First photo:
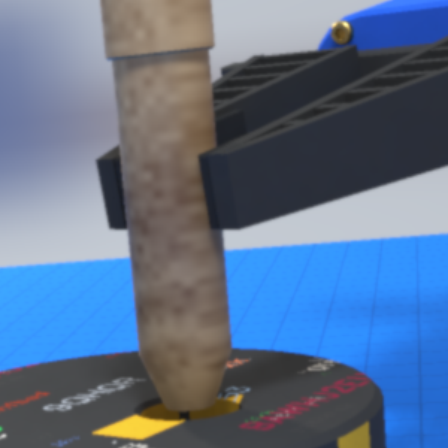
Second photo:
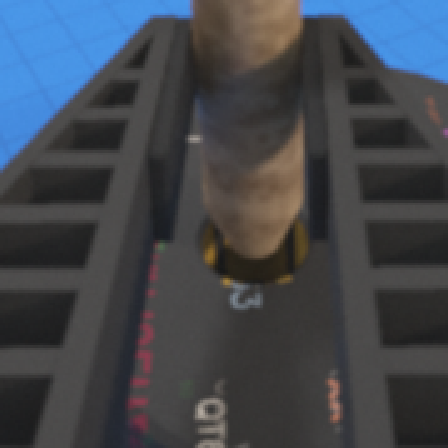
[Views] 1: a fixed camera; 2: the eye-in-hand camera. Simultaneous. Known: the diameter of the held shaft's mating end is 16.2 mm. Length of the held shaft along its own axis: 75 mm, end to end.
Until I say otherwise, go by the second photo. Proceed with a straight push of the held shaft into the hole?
Yes. It's lined up and straight, so push it straight in.
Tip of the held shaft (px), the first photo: (190, 404)
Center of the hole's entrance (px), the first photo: (190, 405)
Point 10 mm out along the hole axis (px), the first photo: (185, 350)
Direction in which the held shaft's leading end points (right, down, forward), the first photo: [0.11, 0.97, 0.23]
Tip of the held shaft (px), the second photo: (254, 237)
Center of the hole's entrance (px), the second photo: (254, 238)
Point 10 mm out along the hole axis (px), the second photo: (253, 194)
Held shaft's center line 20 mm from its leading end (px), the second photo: (251, 147)
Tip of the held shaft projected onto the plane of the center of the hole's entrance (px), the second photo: (254, 238)
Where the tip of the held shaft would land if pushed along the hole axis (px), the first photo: (190, 405)
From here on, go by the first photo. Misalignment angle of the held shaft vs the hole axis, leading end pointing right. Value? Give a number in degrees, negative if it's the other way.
-0.2
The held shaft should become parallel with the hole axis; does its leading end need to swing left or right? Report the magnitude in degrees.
0.2 deg right
